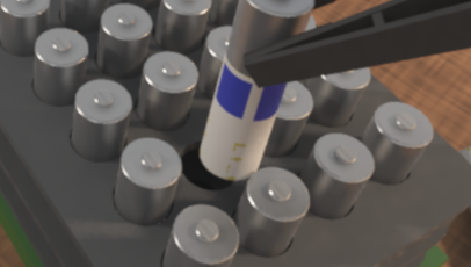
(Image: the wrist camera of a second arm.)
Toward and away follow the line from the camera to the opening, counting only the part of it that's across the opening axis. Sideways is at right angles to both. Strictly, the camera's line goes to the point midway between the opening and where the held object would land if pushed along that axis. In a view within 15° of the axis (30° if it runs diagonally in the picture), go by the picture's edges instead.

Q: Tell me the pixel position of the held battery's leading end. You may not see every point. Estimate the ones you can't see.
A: (228, 158)
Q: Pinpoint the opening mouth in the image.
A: (208, 165)
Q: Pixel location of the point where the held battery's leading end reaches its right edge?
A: (257, 168)
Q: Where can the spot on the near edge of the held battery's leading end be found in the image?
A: (221, 179)
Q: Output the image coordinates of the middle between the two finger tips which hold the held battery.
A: (249, 42)
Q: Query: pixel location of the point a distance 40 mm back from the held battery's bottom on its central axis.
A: (267, 31)
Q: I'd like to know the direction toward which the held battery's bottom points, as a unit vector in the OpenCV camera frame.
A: [-0.06, 0.76, 0.65]
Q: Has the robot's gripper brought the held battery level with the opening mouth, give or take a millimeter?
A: No
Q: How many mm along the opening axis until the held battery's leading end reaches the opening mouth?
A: 11.9 mm
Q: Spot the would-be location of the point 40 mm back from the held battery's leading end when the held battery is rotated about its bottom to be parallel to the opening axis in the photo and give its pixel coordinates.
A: (270, 45)
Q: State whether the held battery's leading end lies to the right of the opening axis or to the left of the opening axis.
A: Right
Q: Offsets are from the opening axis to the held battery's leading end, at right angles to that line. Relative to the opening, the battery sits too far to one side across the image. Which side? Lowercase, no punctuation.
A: right
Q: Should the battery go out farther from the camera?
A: Yes
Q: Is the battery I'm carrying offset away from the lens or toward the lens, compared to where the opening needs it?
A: It's offset toward the lens.
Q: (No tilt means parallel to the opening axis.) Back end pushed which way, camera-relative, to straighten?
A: Toward the camera.
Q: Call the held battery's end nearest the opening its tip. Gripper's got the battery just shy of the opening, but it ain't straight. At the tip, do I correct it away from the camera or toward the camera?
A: Away
